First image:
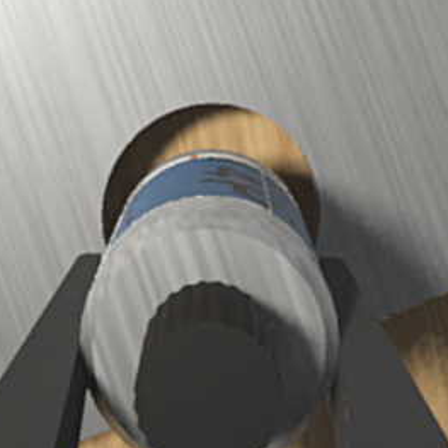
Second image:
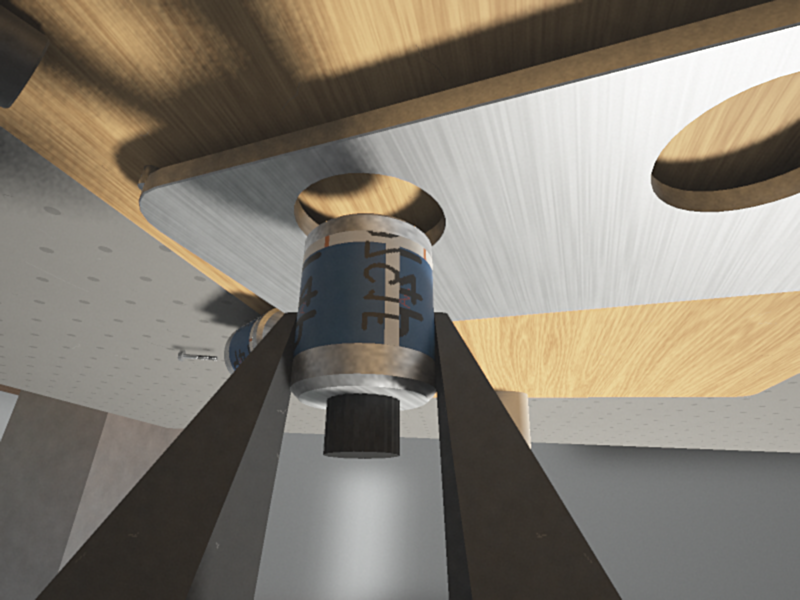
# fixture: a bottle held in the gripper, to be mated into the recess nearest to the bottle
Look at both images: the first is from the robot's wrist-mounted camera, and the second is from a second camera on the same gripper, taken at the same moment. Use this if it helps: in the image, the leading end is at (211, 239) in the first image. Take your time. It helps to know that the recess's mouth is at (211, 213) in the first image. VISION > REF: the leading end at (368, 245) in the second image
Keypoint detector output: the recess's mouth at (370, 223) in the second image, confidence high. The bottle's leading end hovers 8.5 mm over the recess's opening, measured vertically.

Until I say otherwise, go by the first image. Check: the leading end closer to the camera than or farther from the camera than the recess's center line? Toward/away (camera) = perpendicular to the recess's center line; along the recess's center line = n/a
farther
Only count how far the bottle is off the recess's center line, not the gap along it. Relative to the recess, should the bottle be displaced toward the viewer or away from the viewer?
Toward the viewer
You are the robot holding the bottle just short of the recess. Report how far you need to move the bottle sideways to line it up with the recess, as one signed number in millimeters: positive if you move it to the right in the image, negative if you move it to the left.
+0.8 mm
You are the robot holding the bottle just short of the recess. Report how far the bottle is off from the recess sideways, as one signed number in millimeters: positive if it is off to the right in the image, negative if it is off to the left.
-0.8 mm
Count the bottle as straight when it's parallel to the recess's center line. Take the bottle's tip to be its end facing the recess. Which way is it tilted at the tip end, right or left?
right
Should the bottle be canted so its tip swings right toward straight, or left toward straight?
Left
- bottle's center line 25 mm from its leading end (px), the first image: (210, 294)
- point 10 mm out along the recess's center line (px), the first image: (214, 230)
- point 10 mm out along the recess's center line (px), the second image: (367, 253)
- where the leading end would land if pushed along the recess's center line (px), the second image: (371, 218)
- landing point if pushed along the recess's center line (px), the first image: (209, 225)
